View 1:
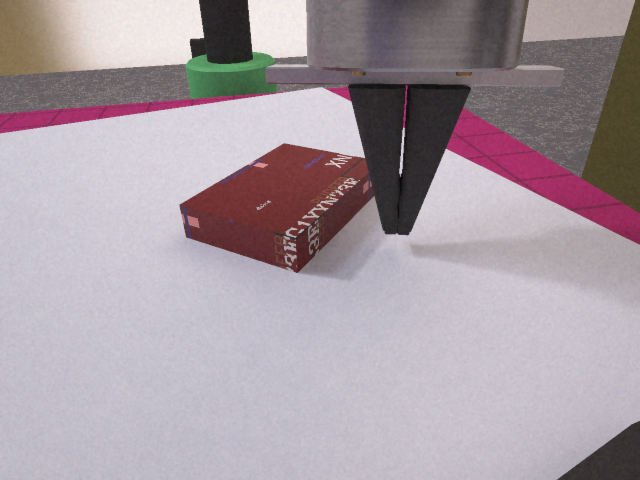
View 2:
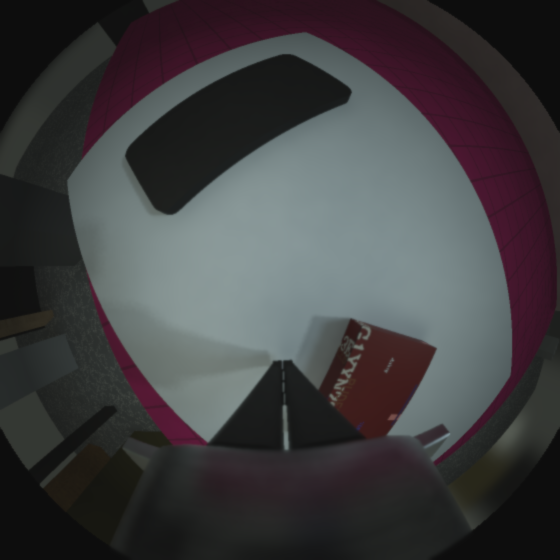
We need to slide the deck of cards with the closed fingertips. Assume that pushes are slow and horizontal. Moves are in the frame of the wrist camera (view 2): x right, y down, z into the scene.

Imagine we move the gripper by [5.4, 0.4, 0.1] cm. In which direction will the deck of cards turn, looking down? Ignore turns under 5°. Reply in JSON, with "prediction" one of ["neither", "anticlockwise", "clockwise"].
{"prediction": "clockwise"}

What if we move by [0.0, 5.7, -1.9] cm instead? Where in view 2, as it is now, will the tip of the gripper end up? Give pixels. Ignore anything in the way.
[282, 462]

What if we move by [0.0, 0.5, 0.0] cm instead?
[283, 374]

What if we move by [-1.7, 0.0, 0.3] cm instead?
[251, 364]
